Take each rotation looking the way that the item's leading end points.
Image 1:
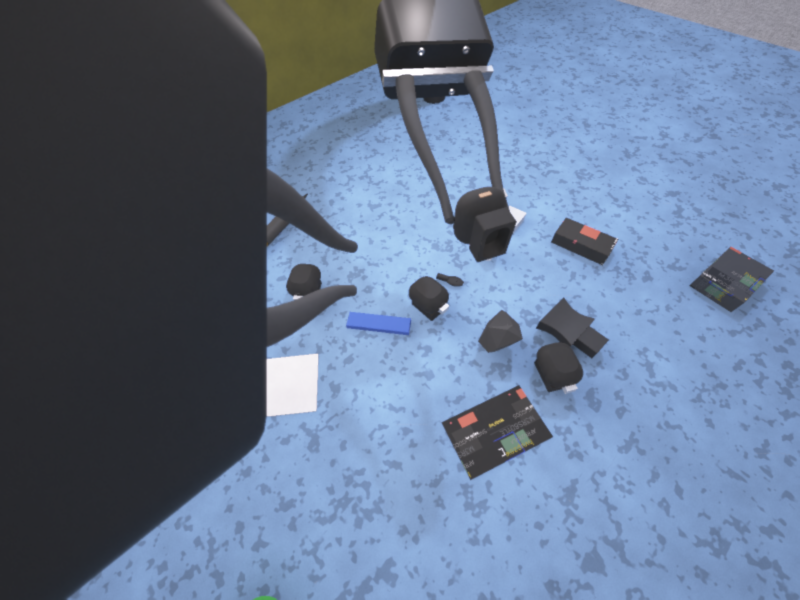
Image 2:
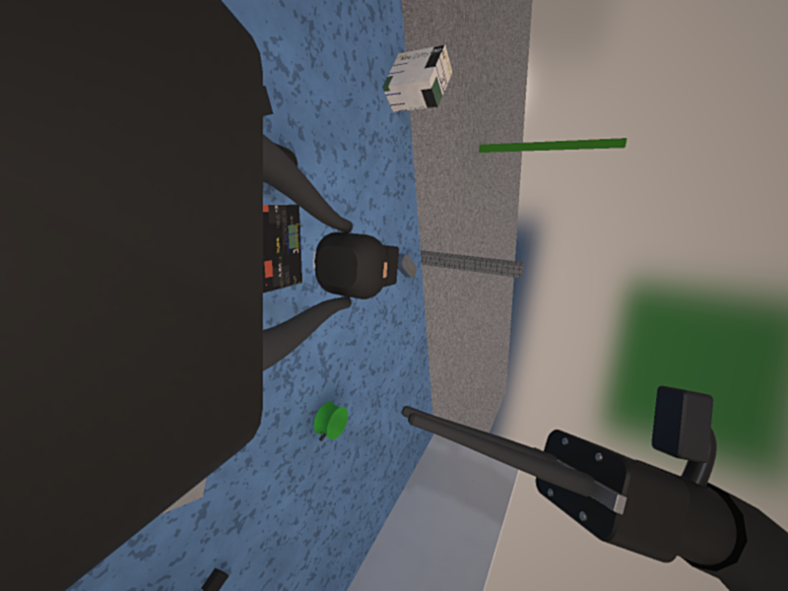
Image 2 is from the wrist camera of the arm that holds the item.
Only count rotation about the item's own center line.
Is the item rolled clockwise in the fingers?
Yes
